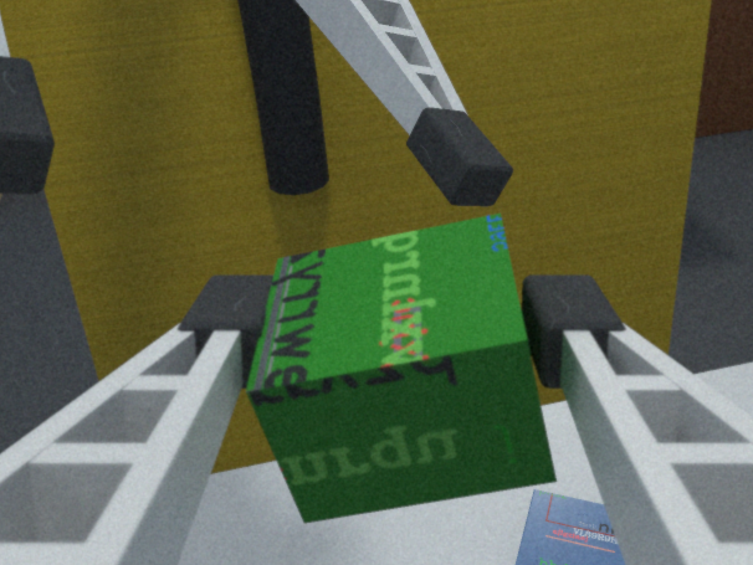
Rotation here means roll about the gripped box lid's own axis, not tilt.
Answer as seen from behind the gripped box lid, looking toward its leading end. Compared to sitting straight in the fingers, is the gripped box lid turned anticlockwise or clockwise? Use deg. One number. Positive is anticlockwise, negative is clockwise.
14

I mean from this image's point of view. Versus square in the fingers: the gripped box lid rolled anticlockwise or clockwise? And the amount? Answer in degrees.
anticlockwise, 14°

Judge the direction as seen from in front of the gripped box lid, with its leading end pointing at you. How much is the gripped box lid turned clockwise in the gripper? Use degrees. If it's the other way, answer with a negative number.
14

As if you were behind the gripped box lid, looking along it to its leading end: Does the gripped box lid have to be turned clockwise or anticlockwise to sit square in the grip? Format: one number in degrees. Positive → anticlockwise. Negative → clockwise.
-14
